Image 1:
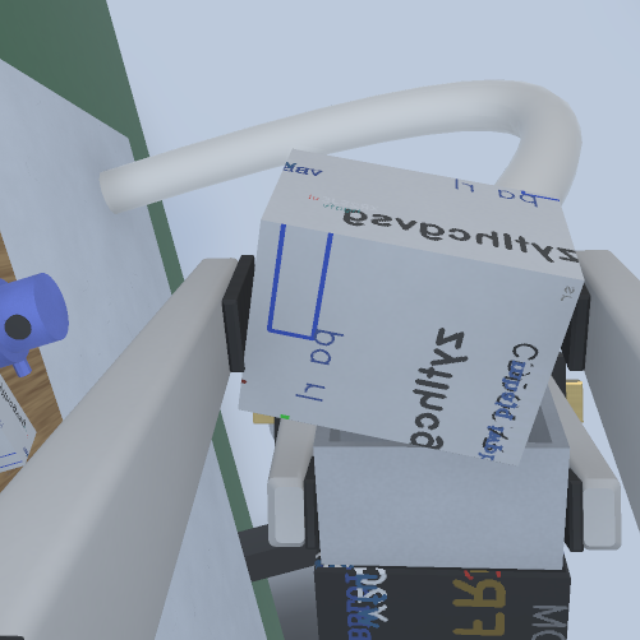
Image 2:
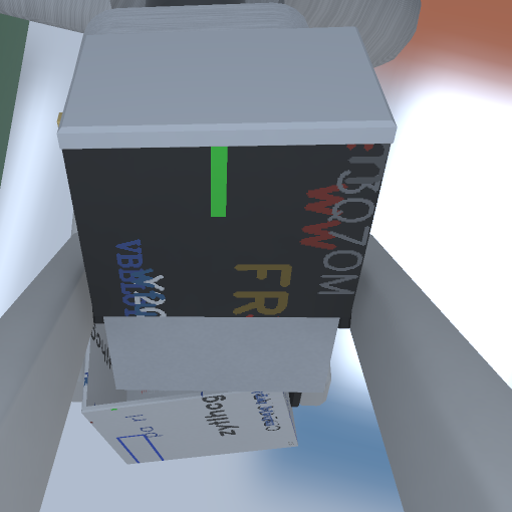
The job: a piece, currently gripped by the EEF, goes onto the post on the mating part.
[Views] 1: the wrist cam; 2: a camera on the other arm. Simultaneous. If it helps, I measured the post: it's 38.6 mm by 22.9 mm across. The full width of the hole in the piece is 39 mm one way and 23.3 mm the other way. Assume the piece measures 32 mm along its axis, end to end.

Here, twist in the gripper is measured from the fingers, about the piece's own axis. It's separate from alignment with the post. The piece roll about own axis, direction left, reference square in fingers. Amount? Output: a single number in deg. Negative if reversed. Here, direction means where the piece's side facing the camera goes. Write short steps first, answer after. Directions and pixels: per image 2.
Across its leading end, its midline runs from (84, 356) to (272, 329)
Square in the fingers, that would run from (85, 351) to (272, 333)
So it's rolled about 3° right
Answer: -3
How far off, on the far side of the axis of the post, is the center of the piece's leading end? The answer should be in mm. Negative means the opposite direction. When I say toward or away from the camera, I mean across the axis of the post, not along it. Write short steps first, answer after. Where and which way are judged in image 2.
Image 2: leading end at (175, 343), post at (217, 340)
Image 1: leading end at (381, 385), post at (435, 407)
Let g be the gap along the axis, d the offset away from image 2's camera, and s the offset to the right in image 2
s ≈ -8.6 mm
In image 2 it looks 0.8 mm out along the axis: 0.59 g - 0.81 d - 0.04 s = 0.8
In image 1 it looks 3.2 mm out along the axis: 0.85 g - 0.53 d + 0.01 s = 3.2
Solving: g = 6.4 mm, d = 4.1 mm
Answer: +4.1
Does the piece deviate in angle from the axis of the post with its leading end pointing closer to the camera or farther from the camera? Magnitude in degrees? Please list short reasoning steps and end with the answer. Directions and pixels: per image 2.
Leading end at (175, 343)
30 mm back along its center line: (205, 401)
If it were straight, that would be at (180, 416)
The difference has a component of 13.6 px farther from the camera
At about 3.67 px/mm, that's 13.6 / 3.67 = 3.7 mm
Its back end leans asin(3.7 / 30) = 7° that way, so its leading end points closer to the camera
Answer: Closer, 7 degrees
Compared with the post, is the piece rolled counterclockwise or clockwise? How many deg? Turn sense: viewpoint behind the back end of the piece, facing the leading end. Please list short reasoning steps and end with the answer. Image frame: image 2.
Across its leading end, its midline runs from (84, 356) to (272, 329)
Matched to the post, that would run from (85, 353) to (272, 332)
So it's rolled about 2° clockwise
Answer: Clockwise, 2 degrees
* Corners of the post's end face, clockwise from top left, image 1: (324, 373), (543, 372), (570, 448), (313, 446)
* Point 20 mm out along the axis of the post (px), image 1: (435, 296)
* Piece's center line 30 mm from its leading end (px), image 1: (419, 218)
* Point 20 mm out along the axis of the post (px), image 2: (216, 395)
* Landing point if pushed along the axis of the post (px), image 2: (174, 324)
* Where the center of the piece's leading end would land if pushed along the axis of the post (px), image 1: (382, 420)
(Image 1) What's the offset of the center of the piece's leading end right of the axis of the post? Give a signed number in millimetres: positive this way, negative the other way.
-8.6
